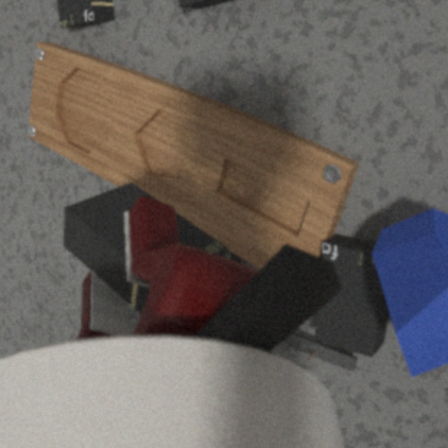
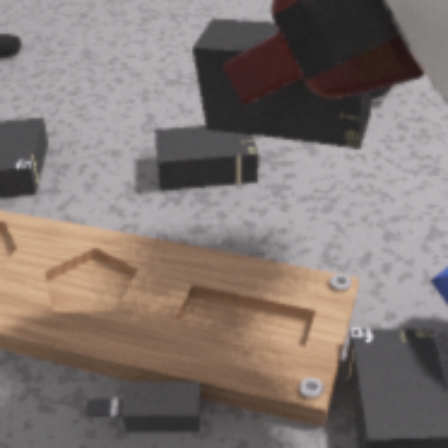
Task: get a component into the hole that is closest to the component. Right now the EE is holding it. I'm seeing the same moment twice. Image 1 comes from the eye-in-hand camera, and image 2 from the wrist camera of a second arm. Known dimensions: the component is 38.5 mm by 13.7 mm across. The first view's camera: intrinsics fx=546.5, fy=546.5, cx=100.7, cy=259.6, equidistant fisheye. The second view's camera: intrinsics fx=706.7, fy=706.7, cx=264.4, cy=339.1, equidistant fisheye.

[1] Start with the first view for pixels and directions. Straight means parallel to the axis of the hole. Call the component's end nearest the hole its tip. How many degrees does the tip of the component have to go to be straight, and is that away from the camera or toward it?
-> 9°, away from the camera
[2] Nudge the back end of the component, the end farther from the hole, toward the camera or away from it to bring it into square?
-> Toward the camera
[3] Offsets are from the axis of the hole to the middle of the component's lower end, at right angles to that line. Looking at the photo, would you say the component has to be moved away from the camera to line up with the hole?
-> Yes
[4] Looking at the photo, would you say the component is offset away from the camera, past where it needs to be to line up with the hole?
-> No
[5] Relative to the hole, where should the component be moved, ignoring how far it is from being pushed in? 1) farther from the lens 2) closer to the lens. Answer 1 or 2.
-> 1
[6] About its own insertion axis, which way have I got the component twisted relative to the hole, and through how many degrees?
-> Clockwise, through 2 degrees.
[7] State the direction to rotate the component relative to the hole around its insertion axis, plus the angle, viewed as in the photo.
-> counterclockwise, 2°
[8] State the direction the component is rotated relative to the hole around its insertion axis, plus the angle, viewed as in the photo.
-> clockwise, 2°
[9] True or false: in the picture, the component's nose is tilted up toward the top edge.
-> True
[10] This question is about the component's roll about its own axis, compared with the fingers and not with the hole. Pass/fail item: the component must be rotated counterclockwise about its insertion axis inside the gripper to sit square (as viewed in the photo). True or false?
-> False
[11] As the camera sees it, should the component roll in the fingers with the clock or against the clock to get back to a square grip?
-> with the clock
